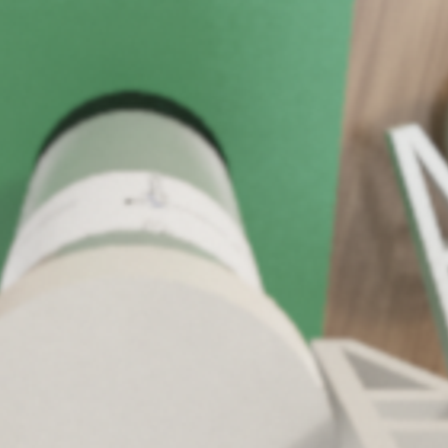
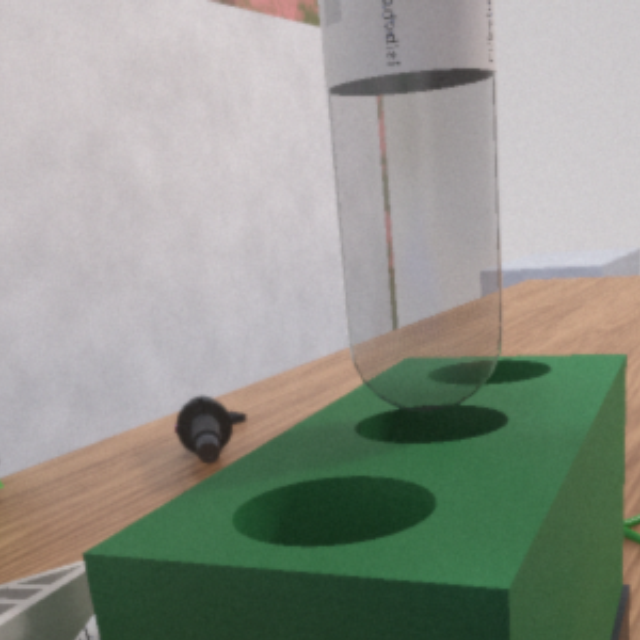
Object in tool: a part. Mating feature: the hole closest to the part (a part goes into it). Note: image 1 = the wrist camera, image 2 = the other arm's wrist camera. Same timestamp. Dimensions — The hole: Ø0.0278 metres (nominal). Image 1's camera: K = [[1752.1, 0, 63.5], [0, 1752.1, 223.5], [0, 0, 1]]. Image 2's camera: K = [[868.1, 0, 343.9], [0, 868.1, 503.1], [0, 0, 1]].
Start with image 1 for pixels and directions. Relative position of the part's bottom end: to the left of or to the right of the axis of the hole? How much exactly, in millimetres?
Left, 0.1 mm

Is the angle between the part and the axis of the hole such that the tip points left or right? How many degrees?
0°

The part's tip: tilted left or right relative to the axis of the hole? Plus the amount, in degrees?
0°

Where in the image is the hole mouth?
(130, 189)

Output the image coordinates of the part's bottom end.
(130, 194)

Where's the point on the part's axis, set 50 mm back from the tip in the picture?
(130, 288)

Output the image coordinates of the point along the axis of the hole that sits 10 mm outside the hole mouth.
(130, 204)

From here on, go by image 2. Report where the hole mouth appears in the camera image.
(430, 422)

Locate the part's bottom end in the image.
(429, 409)

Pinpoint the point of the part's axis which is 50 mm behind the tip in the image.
(411, 105)

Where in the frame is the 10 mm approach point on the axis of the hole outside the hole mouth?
(427, 367)

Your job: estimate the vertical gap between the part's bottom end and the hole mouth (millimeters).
2.6 mm

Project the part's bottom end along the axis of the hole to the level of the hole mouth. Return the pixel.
(429, 422)

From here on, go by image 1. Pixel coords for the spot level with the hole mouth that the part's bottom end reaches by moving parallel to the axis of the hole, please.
(130, 191)
